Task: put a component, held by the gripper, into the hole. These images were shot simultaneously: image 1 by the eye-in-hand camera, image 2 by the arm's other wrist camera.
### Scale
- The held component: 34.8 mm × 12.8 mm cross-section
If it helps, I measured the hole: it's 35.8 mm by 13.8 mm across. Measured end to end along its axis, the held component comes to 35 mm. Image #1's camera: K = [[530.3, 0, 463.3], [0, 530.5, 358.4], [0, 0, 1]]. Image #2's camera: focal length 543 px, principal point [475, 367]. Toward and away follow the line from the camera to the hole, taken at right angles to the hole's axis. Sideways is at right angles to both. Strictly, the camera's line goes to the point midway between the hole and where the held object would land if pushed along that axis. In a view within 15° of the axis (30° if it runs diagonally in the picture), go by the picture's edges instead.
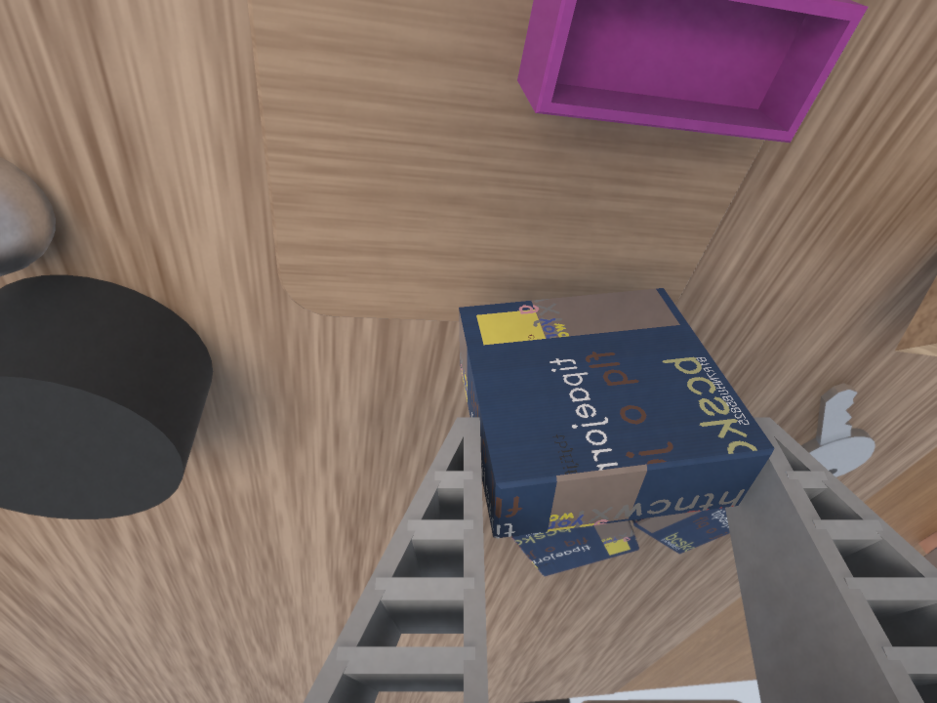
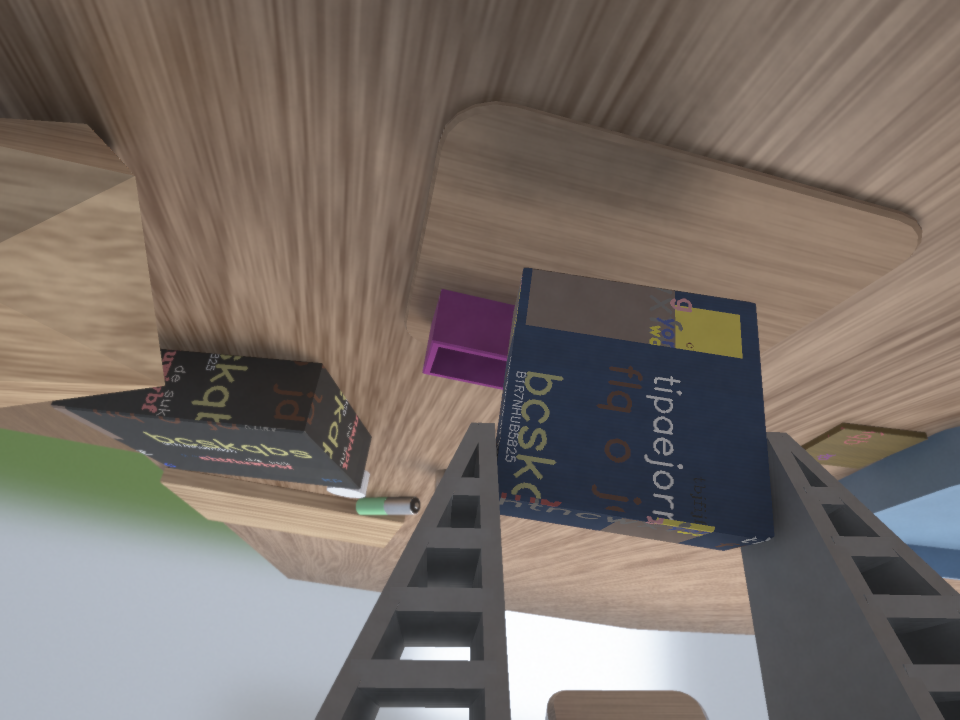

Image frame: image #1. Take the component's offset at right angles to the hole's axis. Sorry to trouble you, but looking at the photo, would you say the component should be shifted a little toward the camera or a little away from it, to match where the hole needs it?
toward
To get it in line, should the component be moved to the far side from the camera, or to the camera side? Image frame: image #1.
To the camera side, 23.3 mm.
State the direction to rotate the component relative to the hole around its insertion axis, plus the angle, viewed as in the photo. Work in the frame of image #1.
clockwise, 9°
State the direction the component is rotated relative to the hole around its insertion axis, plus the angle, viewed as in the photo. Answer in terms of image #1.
counterclockwise, 9°
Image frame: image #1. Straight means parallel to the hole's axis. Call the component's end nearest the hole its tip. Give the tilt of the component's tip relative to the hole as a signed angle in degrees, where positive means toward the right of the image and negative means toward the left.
-2°
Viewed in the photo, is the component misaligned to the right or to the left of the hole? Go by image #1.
Left
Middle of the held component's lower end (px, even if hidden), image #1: [557, 325]
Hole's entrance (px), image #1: [697, 62]
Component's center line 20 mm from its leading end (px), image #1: [593, 411]
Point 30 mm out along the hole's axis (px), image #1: [841, 167]
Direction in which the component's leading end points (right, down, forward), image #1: [-0.14, -0.68, 0.72]
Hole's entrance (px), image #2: [510, 376]
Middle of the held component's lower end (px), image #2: [626, 304]
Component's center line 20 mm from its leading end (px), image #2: [621, 422]
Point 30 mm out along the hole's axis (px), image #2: [496, 507]
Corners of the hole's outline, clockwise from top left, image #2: [438, 346], [596, 380], [573, 402], [429, 372]
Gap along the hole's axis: 0.0038 m
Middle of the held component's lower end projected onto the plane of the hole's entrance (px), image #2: [626, 285]
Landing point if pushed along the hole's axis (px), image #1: [552, 311]
